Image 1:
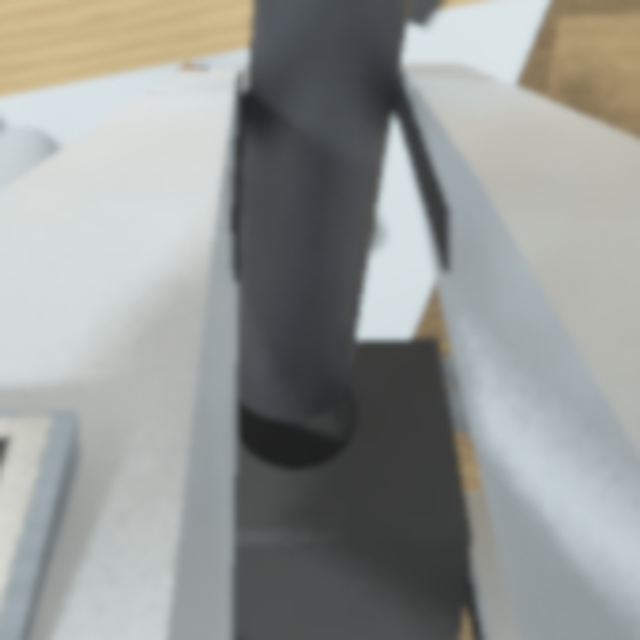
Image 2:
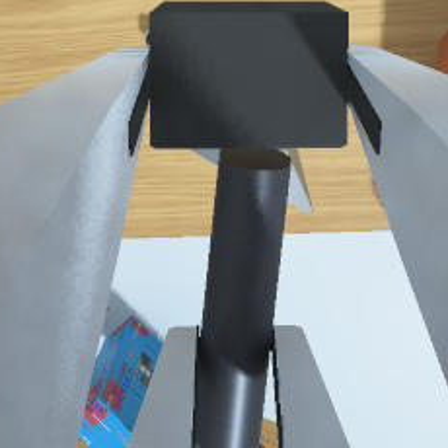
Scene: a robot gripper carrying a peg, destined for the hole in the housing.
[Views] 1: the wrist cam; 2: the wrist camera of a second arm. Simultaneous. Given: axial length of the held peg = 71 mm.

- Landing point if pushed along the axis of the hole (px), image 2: (255, 123)
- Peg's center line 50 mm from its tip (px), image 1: (321, 87)
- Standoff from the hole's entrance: 8.1 mm
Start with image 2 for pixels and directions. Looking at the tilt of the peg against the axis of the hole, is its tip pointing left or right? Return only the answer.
Right
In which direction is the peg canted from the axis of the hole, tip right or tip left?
Right
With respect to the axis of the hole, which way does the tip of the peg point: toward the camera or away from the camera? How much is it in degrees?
Toward, 1 deg
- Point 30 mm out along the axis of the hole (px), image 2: (252, 246)
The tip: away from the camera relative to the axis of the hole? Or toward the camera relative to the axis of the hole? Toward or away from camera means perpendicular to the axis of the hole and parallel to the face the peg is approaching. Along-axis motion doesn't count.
Away
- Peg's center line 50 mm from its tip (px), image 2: (234, 349)
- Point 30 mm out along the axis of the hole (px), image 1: (290, 269)
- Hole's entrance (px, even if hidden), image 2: (252, 125)
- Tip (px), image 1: (287, 366)
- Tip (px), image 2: (255, 156)
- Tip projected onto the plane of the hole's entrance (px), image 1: (288, 402)
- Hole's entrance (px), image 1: (295, 412)
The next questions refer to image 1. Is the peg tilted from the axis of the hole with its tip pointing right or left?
Left
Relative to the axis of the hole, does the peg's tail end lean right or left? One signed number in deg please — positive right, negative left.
6
